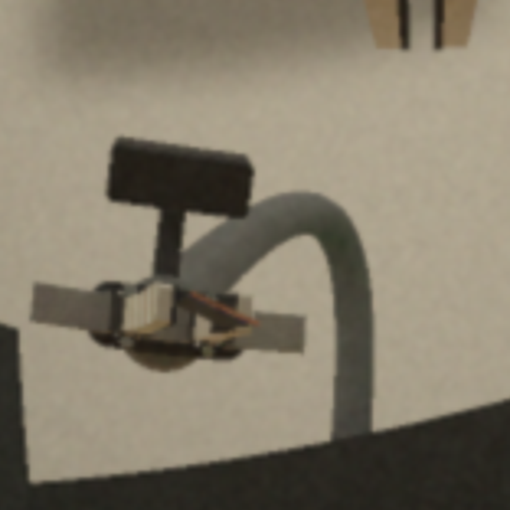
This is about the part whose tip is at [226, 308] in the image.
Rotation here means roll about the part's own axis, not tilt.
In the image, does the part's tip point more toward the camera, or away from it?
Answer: Toward
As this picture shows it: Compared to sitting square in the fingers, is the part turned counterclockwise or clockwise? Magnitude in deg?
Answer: Clockwise, 19°
